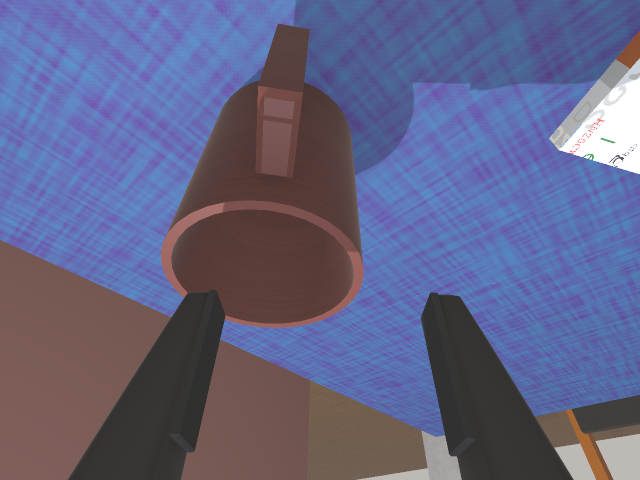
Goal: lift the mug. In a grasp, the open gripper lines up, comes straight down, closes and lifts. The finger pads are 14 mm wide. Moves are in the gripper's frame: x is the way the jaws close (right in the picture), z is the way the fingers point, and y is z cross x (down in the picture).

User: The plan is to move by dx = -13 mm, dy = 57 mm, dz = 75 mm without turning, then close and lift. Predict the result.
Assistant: A finger catches its edge, and pushes it aside.

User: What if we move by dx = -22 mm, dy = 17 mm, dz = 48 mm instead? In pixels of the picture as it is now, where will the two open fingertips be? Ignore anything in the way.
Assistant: [202, 229] and [344, 230]

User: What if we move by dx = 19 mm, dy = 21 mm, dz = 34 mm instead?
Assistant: [295, 261] and [445, 262]

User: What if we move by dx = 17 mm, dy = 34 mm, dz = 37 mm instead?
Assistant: [292, 275] and [430, 276]
